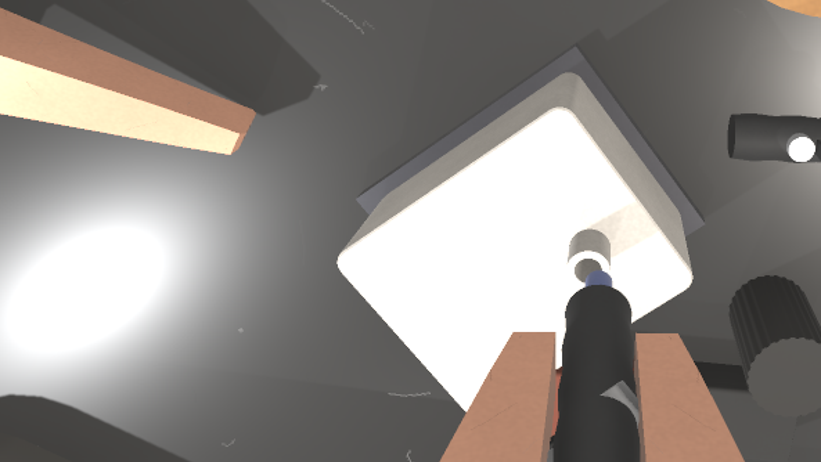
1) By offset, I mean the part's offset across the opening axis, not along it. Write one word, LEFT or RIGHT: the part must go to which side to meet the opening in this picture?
LEFT
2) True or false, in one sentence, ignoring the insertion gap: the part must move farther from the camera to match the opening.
True, it must move farther from the camera.
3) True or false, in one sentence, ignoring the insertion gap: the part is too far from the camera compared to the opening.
False, it is not too far from the camera.
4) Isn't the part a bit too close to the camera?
Yes
